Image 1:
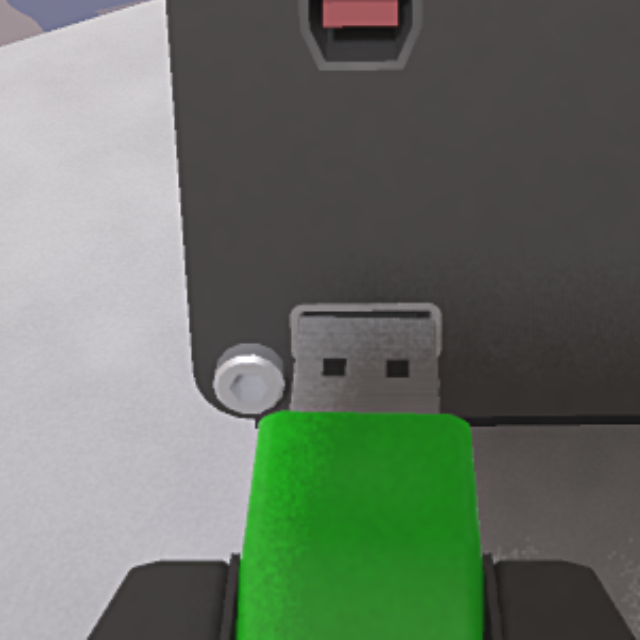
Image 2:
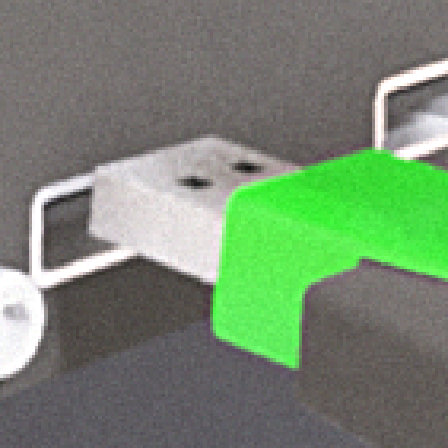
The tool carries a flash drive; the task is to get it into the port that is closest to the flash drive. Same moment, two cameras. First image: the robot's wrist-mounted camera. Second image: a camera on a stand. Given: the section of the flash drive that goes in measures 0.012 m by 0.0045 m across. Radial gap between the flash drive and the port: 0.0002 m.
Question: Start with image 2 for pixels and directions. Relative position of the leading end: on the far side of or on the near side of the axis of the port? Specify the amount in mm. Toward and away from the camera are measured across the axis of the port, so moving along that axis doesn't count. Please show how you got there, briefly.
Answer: Image 2: leading end at (150, 183), port at (101, 217)
Image 1: leading end at (367, 335), port at (365, 333)
Let g be the gap along the axis, d the offset away from image 2's camera, and s the offset downward in image 2
s ≈ -2.9 mm
In image 2 it looks 2.5 mm out along the axis: 0.79 g + 0.61 d + 0.01 s = 2.5
In image 1 it looks 0.1 mm across the axis (right is positive): 0.94 d - 0.34 s = 0.1
Solving: g = 3.9 mm, d = -0.9 mm
Final answer: Near side, 0.9 mm
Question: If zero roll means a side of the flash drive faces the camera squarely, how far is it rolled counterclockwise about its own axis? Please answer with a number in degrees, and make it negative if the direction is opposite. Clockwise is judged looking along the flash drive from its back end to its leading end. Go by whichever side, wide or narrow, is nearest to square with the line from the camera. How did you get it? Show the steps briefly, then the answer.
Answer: Across its leading end, its midline runs from (147, 216) to (154, 150)
Square to the camera, that would run from (138, 216) to (162, 150)
So it's rolled about 23° counterclockwise
Final answer: +23
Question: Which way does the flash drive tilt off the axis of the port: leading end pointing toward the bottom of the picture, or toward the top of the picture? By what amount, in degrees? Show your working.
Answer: Leading end at (150, 183)
10 mm back along its center line: (270, 228)
If it were straight, that would be at (273, 213)
The difference has a component of 15.2 px toward the bottom of the picture
At about 16.03 px/mm, that's 15.2 / 16.03 = 0.9 mm
Its back end leans asin(0.9 / 10) = 5° that way, so its leading end points toward the top of the picture
Final answer: Up, 5°
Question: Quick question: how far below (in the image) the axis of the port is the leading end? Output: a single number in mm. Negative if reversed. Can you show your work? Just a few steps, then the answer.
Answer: Leading end at (150, 183), port at (101, 217)
Gap along the axis ≈ 4.0 mm
Pushed straight in, it lands at (103, 172)
Its miss has a component of 45.1 px toward the top of the picture
Scale that way ≈ 15.38 px/mm
Offset = 45.1 / 15.38 = 2.9 mm
Final answer: -2.9
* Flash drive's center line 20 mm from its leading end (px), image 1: (362, 554)
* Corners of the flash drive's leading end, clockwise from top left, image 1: (299, 314), (435, 316), (434, 355), (300, 353)
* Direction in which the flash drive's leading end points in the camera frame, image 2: [-0.76, -0.20, 0.62]
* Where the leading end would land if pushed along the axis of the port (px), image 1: (367, 305)
